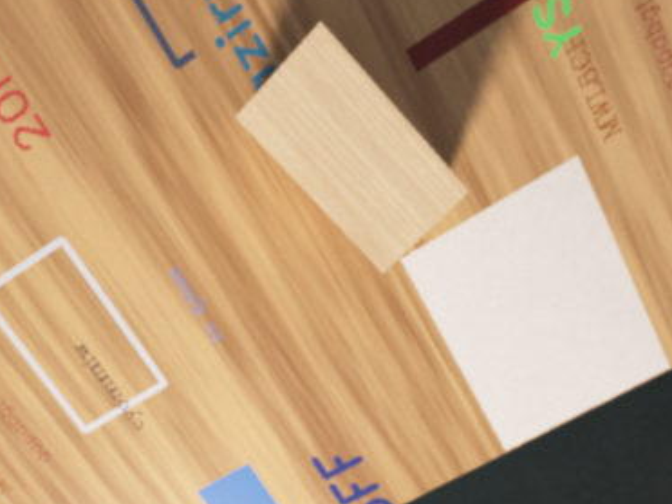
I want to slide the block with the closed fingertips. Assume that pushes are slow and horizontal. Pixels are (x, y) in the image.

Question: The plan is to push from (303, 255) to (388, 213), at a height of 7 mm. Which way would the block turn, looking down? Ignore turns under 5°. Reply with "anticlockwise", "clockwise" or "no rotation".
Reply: anticlockwise
